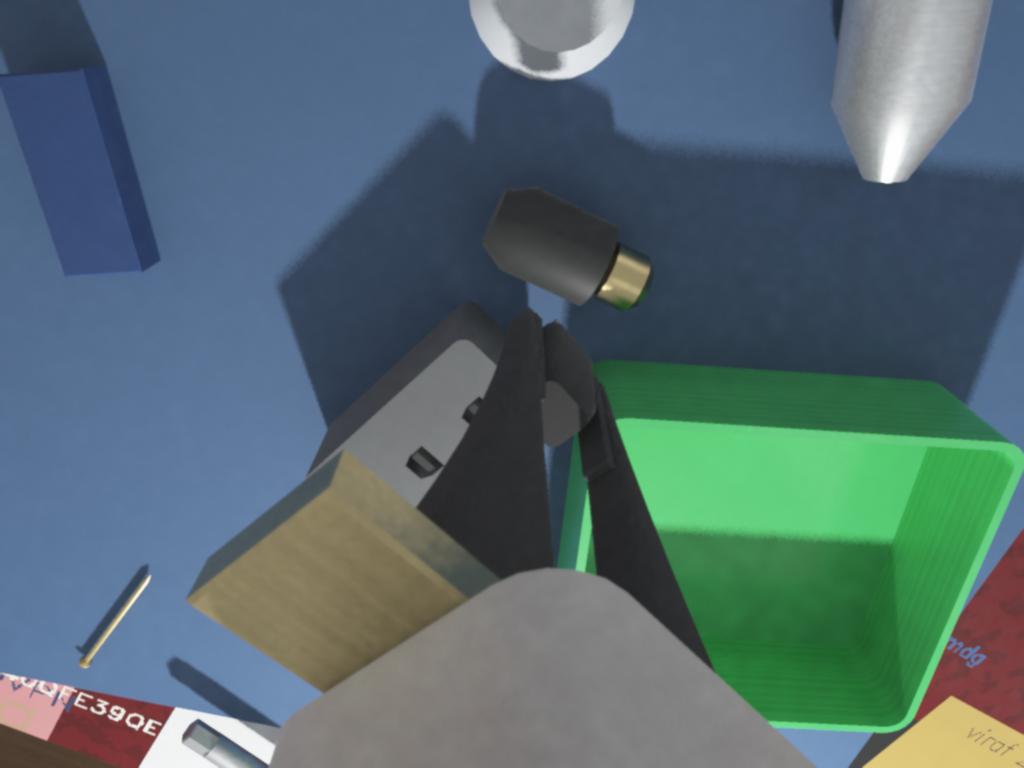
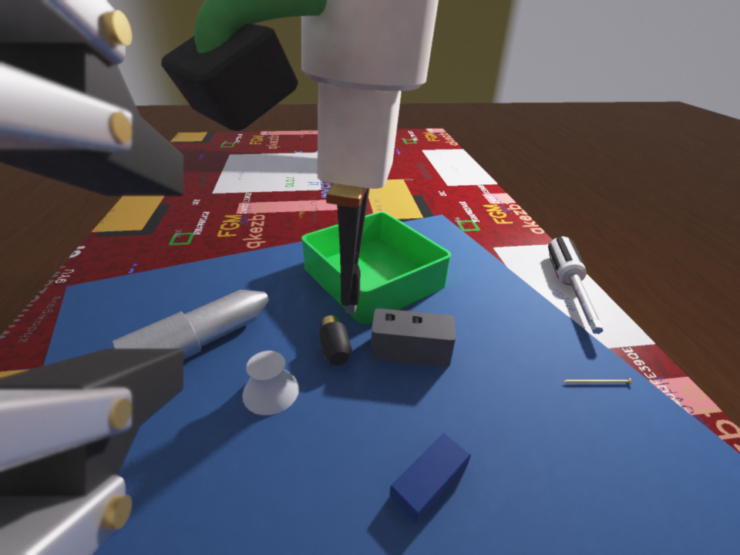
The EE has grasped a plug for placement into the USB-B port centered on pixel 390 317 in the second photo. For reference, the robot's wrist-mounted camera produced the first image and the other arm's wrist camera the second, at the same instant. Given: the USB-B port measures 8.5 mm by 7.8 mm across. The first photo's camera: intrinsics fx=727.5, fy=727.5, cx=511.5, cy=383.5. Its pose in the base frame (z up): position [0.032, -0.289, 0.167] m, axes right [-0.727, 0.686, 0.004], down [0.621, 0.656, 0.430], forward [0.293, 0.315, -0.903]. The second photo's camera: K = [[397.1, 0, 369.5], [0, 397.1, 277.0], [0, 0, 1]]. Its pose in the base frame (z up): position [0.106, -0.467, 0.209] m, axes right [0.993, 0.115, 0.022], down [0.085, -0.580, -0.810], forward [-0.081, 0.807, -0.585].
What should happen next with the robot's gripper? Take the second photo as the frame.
Swing the plug's tail end 5° to the far side, pivoting on its tip. Move the plug 31.0 mm right and 2.4 mm to the far side. Then slide it straight in.

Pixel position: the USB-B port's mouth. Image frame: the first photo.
[479, 415]

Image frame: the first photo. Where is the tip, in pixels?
[555, 339]

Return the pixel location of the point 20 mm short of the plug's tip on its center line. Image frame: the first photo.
[553, 370]

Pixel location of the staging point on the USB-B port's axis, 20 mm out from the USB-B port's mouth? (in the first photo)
[476, 455]

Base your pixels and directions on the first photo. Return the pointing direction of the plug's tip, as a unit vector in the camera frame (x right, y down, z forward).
[0.07, -0.38, 0.92]

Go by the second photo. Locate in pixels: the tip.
[351, 309]

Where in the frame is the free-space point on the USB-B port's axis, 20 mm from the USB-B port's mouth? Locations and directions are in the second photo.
[391, 297]

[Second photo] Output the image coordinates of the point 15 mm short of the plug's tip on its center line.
[351, 295]

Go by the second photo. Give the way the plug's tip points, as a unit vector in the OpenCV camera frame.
[-0.03, 0.76, 0.65]

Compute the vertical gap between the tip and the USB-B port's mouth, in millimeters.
8.6

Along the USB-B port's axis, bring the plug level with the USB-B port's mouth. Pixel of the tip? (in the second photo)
[351, 318]

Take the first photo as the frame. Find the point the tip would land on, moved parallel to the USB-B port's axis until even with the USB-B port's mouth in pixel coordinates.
[553, 326]
